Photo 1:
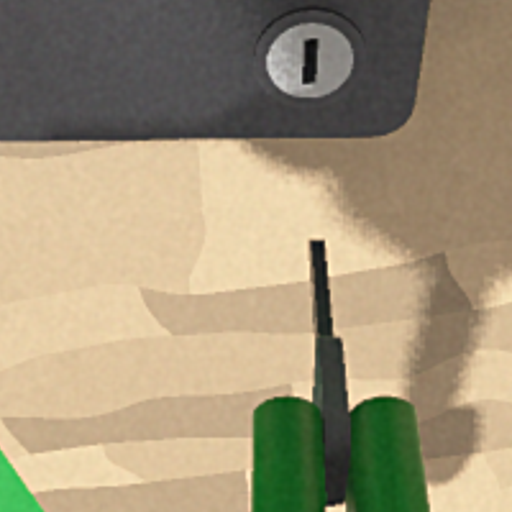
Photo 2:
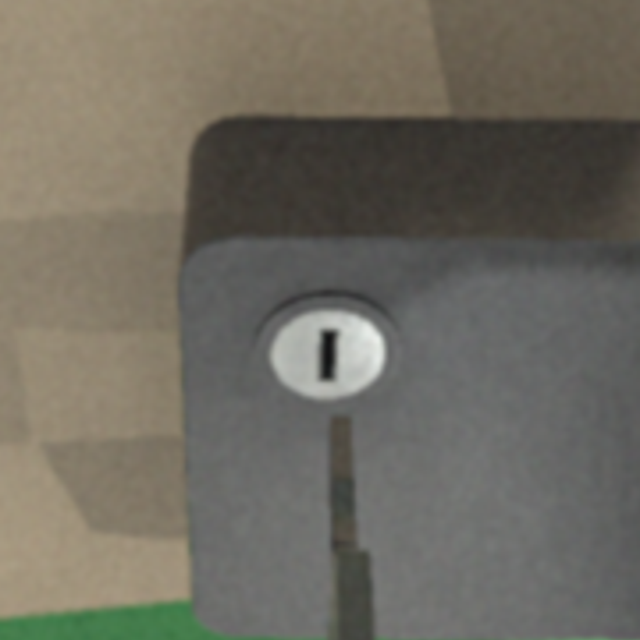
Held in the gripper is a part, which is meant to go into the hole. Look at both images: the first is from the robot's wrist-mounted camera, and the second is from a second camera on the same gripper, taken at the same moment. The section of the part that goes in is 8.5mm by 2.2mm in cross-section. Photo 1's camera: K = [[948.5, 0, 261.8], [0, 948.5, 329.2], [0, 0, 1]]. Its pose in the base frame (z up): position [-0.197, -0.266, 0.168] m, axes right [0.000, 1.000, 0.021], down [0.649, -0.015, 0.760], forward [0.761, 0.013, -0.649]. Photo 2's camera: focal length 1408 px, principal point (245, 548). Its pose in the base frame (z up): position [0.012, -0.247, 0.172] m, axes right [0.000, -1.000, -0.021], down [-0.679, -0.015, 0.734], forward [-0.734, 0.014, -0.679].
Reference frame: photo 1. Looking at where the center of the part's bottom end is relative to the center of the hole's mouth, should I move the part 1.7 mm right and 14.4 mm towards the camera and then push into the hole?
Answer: Yes. It's already straight, so go ahead.
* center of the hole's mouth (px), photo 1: (310, 61)
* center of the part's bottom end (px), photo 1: (315, 245)
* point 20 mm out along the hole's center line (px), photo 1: (317, 136)
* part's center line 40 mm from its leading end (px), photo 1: (332, 456)
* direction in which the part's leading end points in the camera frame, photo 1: [-0.02, -0.76, 0.65]
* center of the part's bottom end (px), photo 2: (340, 423)
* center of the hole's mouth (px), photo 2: (328, 355)
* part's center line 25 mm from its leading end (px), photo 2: (346, 598)
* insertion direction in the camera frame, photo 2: [0.02, -0.73, 0.68]
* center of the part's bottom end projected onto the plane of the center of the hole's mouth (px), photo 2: (334, 263)
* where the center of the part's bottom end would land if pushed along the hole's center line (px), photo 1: (306, 131)
